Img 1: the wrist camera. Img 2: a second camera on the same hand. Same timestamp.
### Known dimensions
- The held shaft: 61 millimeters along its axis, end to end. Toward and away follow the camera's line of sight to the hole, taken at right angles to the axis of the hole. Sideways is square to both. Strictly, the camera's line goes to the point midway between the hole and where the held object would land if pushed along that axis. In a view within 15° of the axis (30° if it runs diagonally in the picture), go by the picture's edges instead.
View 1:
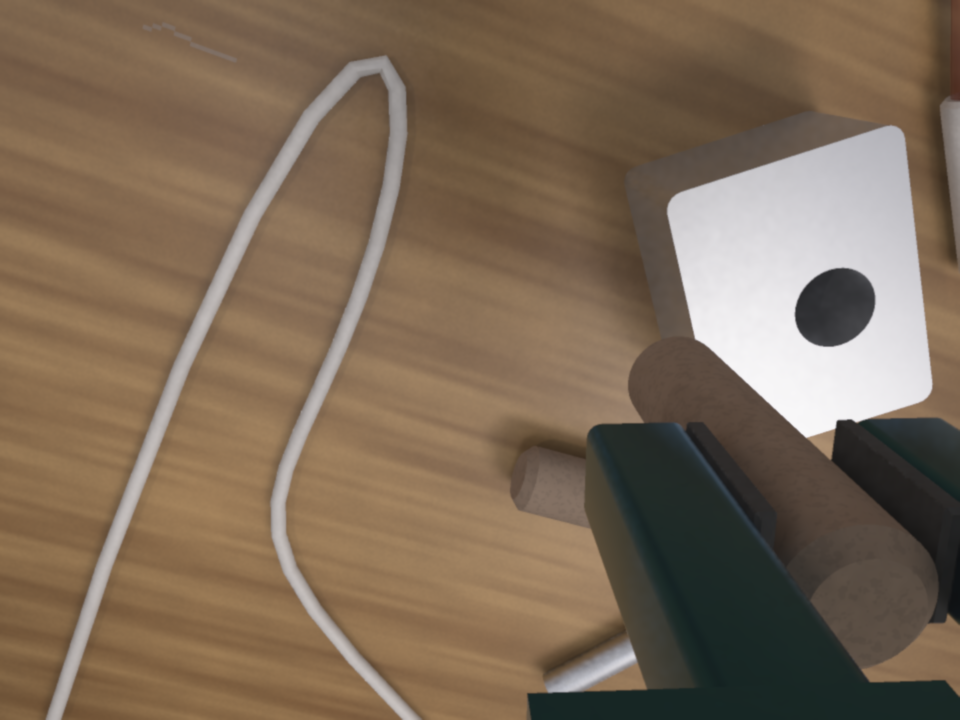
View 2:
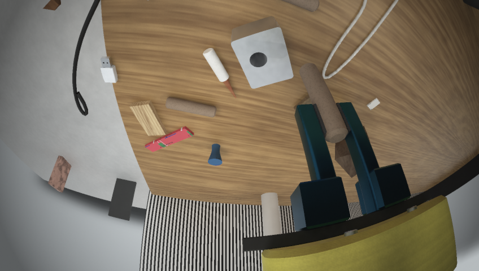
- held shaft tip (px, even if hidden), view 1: (671, 377)
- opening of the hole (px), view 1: (835, 308)
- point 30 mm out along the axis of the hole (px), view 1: (935, 371)
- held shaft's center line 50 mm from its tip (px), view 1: (809, 545)
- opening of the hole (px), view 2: (258, 59)
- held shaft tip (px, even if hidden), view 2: (307, 68)
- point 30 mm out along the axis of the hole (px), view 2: (262, 81)
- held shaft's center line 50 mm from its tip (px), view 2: (331, 122)
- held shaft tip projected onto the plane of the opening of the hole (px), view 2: (300, 55)
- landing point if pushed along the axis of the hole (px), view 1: (636, 333)

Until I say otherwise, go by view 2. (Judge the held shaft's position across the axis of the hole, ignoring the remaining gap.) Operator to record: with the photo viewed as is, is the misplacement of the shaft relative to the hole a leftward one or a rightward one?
Rightward

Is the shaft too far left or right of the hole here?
right

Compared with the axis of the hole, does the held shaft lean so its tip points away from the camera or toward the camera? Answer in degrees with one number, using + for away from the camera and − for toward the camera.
-4

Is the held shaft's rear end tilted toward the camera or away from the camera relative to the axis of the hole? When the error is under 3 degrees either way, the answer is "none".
away

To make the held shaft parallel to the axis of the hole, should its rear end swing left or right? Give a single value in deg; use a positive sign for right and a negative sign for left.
-1
